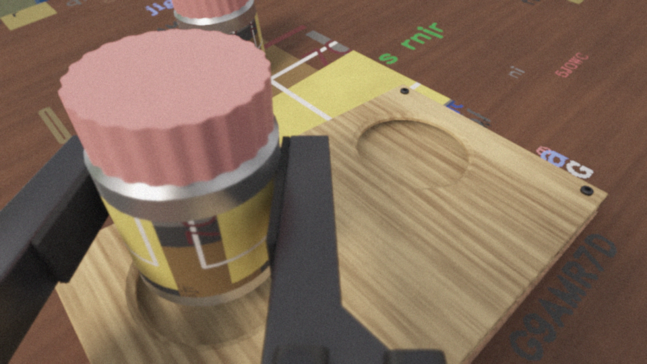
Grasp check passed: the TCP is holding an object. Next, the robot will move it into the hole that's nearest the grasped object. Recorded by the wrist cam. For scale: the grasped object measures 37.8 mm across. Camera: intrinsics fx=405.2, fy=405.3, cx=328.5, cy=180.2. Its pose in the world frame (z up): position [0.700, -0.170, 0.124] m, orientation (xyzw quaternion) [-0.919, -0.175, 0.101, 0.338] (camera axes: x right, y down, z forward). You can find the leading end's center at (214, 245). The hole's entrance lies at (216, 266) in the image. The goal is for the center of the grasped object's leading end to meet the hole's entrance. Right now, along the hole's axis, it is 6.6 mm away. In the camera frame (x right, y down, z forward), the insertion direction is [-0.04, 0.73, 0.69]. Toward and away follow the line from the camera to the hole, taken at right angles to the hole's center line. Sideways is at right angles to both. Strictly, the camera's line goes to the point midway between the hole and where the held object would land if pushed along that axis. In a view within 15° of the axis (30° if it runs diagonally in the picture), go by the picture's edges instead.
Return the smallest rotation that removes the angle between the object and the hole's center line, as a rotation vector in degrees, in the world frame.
[0, 0, 0]

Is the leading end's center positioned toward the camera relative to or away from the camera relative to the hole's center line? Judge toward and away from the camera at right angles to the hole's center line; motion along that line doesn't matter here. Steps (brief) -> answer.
Leading end at (214, 245), hole at (216, 266)
Gap along the axis ≈ 6.6 mm
Pushed straight in, it lands at (218, 260)
Its miss has a component of 5.8 px away from the camera
Scale that way ≈ 2.91 px/mm
Offset = 5.8 / 2.91 = 2.0 mm
Answer: away

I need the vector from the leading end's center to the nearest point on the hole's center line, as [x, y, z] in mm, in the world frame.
[0.8, -2.0, 0.2]

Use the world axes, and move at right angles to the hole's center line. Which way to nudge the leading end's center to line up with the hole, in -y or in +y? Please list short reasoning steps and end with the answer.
Move right ≈ -0.9 mm, along [0.70, 0.70, -0.13]
Move away from the camera ≈ -2.0 mm, along [-0.71, 0.70, -0.05]
y: -0.9 × 0.7 + -2.0 × 0.7 = -2.0 mm
Answer: -y

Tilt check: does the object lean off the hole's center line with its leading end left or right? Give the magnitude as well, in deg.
0°
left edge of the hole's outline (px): (133, 291)
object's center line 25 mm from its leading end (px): (197, 177)
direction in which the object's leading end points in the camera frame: [-0.04, 0.73, 0.69]
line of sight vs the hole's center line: 36°
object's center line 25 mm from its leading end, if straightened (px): (197, 177)
